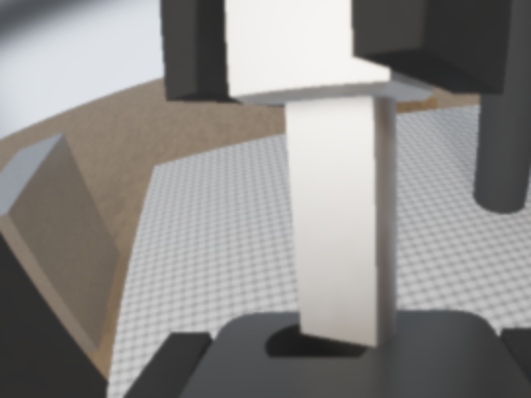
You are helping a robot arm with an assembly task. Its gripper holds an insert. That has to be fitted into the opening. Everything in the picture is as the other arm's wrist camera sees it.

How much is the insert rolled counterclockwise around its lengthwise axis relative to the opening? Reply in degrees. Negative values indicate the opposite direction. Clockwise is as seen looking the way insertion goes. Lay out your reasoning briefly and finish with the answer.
Across its tip, its midline runs from (307, 320) to (394, 335)
Matched to the opening, that would run from (302, 328) to (396, 325)
So it's rolled about 24° clockwise
Final answer: -24
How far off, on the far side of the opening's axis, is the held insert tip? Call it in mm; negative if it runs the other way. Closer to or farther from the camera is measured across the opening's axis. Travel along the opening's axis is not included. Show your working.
Tip at (349, 327), opening at (316, 342)
Gap along the axis ≈ 0.3 mm
Pushed straight in, it lands at (349, 329)
Its miss has a component of 12.5 px to the far side
Scale that way ≈ 3.93 px/mm
Offset = 12.5 / 3.93 = 3.2 mm
Final answer: 3.2
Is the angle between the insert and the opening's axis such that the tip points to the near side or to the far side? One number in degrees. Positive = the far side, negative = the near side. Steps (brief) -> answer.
Tip at (349, 327)
30 mm back along its center line: (339, 59)
If it were straight, that would be at (344, 60)
The difference has a component of 0.9 px to the near side
At about 1.6 px/mm, that's 0.9 / 1.6 = 0.6 mm
Its tail end leans asin(0.6 / 30) = 1° that way, so its tip points to the far side
Final answer: 1
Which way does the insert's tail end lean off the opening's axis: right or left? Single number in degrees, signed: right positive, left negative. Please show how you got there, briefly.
Tip at (349, 327)
30 mm back along its center line: (339, 59)
If it were straight, that would be at (344, 60)
The difference has a component of 4.9 px left
At about 9.83 px/mm, that's 4.9 / 9.83 = 0.5 mm
Its tail end leans asin(0.5 / 30) = 1° that way, so its tip points right
Final answer: -1
